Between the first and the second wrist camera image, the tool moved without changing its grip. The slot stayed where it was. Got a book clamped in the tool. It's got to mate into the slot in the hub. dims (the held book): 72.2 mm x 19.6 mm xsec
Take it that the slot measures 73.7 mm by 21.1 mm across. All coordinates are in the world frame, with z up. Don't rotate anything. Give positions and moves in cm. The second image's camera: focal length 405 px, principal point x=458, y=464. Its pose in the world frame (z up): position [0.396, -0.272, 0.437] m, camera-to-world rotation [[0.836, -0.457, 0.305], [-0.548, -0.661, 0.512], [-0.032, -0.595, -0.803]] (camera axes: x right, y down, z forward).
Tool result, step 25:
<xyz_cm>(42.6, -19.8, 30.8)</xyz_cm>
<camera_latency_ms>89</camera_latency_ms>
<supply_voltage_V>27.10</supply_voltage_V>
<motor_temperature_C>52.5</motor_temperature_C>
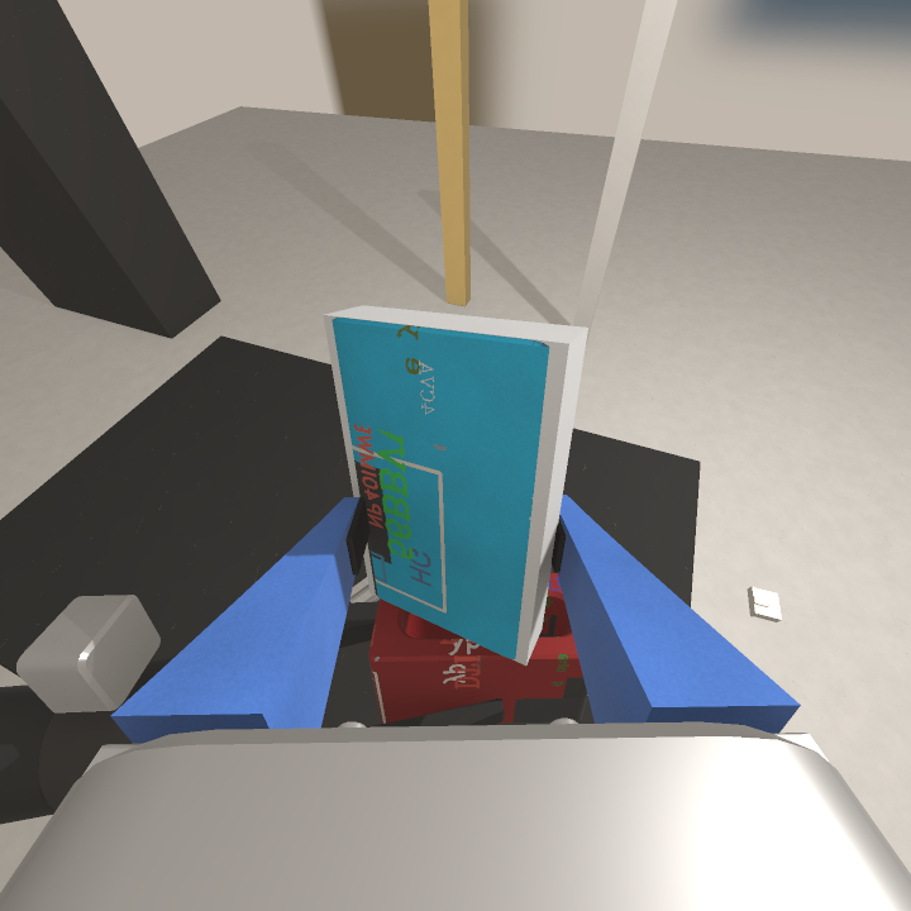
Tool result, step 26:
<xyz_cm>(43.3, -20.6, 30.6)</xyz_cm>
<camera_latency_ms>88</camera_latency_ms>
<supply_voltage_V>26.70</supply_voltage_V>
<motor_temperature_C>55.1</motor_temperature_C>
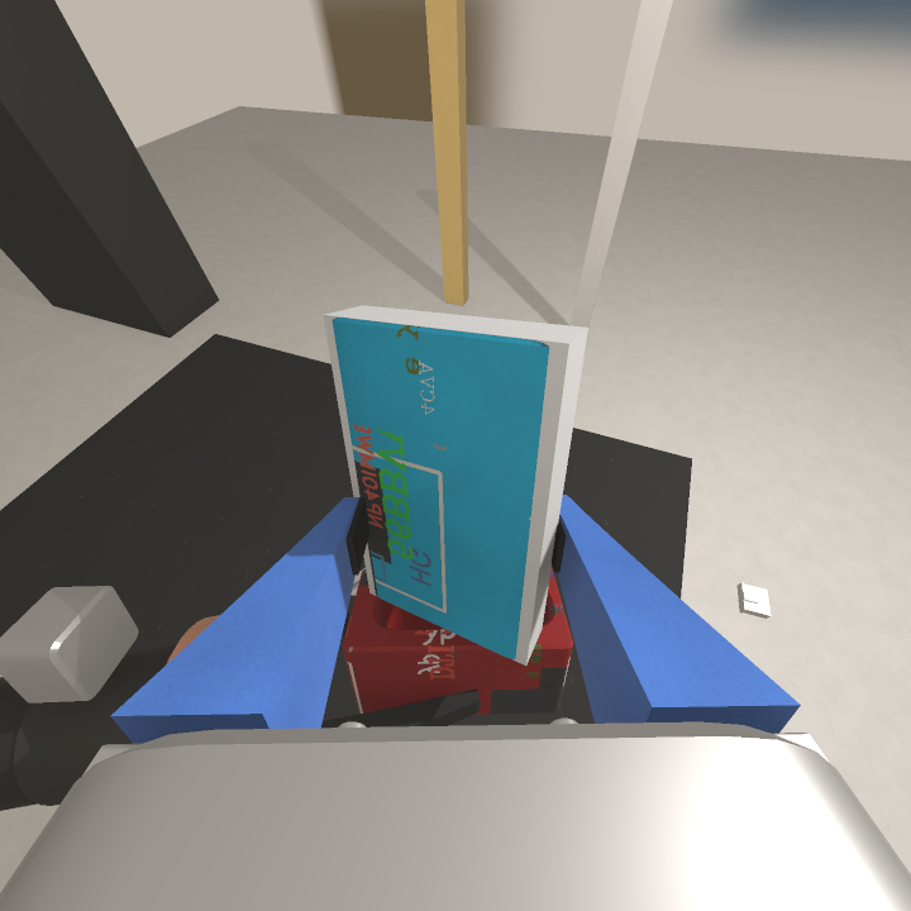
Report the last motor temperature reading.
55.1 C
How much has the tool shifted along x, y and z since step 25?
(0.7, -0.8, -0.2)
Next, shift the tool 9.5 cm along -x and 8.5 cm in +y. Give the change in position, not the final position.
(-9.5, 8.5, 0.0)
